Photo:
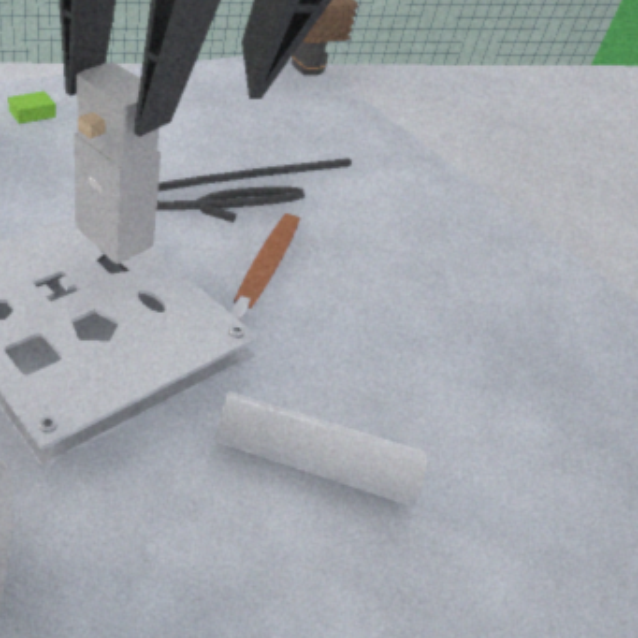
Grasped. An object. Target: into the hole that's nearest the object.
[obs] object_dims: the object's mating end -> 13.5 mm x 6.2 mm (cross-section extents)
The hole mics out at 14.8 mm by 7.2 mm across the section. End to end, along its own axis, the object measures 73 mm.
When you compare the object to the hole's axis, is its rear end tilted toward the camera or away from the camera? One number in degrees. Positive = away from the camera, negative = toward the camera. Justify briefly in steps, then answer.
If it were straight, the object would be seen about 53° from end-on
It's seen about 49° from end-on
Its rear end leans 53 - 49 = 4° toward the camera, so its lower end points away from the camera
Answer: -4

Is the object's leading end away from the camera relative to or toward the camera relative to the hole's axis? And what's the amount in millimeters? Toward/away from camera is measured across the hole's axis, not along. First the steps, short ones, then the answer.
Lower end at [113, 253], hole at [110, 263]
Gap along the axis ≈ 6.5 mm
Pushed straight in, it lands at [112, 266]
Its miss has a component of 2.8 px toward the camera
Scale that way ≈ 1.55 px/mm
Offset = 2.8 / 1.55 = 1.8 mm
Answer: toward, 1.8 mm

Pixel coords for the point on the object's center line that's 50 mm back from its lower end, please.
[116, 144]

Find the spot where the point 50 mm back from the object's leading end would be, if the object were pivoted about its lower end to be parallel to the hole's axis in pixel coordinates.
[118, 140]
